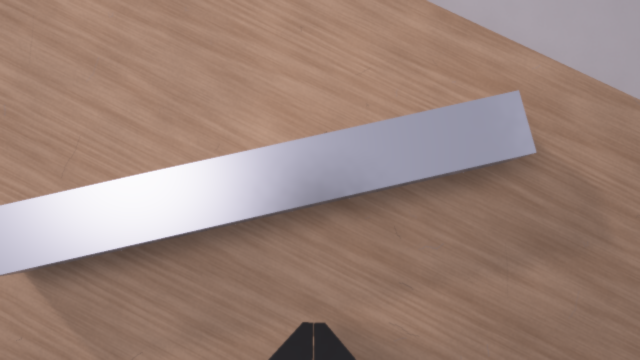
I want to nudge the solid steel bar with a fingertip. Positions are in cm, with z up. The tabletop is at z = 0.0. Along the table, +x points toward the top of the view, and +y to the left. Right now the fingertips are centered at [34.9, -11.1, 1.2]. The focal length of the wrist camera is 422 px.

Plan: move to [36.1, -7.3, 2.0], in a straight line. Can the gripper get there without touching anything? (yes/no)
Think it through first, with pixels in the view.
Path of the gripper's tip: [313, 336] to [171, 294]
Height above the table: 1.2 cm to 2.0 cm
Nothing is in the way.
Answer: yes
